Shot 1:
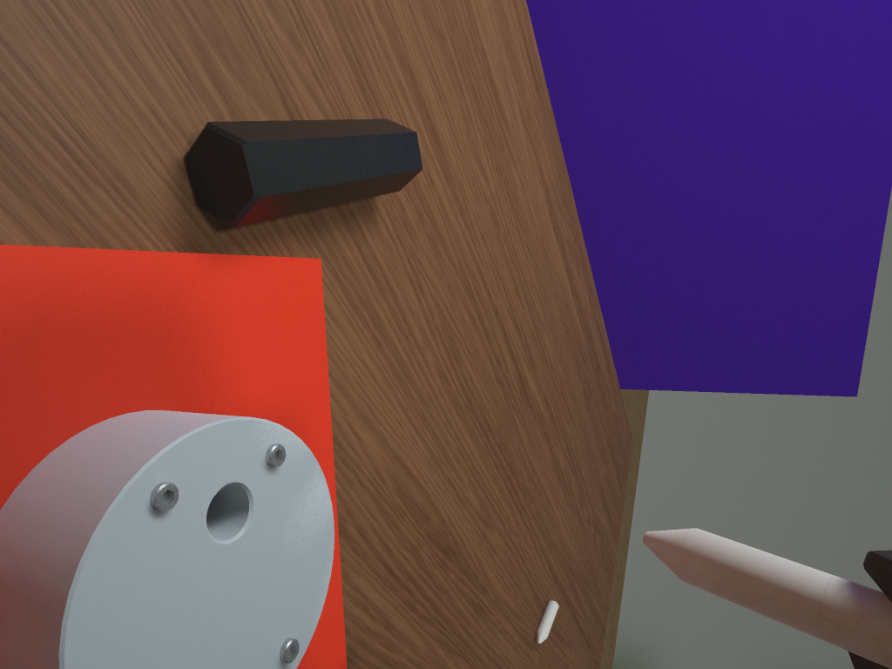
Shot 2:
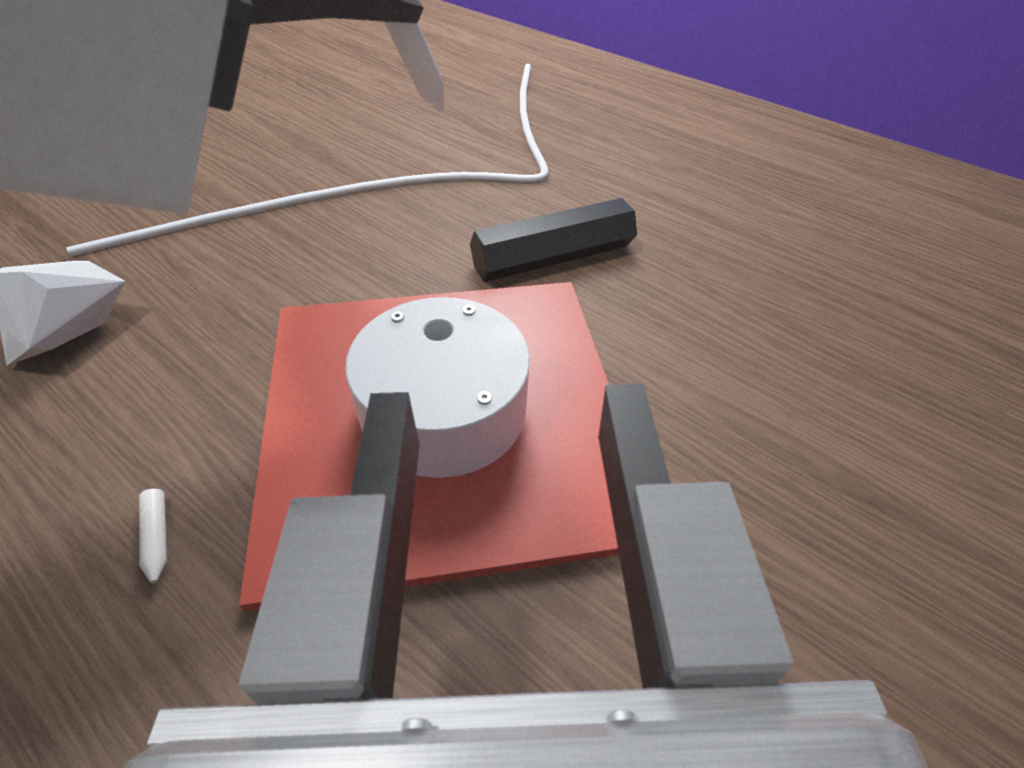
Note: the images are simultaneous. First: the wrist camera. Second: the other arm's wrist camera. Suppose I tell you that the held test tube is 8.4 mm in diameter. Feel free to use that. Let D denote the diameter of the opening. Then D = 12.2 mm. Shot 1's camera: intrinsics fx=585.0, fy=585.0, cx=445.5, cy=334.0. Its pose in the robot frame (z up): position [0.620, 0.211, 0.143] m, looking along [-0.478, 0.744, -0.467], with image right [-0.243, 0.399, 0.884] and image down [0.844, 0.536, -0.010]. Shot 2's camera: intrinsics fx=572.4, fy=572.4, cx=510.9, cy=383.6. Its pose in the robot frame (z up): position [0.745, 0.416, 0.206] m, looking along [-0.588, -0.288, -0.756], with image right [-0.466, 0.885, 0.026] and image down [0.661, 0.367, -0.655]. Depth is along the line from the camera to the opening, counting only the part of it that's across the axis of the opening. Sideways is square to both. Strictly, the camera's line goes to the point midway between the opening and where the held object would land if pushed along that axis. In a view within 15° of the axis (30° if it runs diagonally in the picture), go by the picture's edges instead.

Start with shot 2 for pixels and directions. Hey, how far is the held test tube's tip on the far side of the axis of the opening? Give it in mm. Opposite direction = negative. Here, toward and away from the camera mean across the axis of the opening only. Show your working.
Shot 2: tip at (441, 110), opening at (438, 329)
Shot 1: tip at (646, 537), opening at (230, 512)
Let g be the gap along the axis, d the offset away from shot 2's camera, and s the offset to the right in shot 2
s ≈ 7.5 mm
In shot 2 it looks 67.6 mm out along the axis: 0.73 g + 0.69 d - 0.01 s = 67.6
In shot 1 it looks 64.8 mm out along the axis: 0.7 g - 0.31 d + 0.65 s = 64.8
Solving: g = 87.9 mm, d = 5.1 mm
=> 5.1
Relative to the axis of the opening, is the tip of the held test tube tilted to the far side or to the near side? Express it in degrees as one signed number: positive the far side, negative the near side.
5
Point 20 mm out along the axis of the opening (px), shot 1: (299, 525)
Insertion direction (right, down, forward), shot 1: [-0.88, 0.01, 0.47]
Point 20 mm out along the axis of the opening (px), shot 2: (434, 292)
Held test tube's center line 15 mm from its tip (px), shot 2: (420, 64)
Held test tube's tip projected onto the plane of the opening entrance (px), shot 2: (455, 320)
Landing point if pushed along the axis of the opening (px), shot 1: (255, 480)
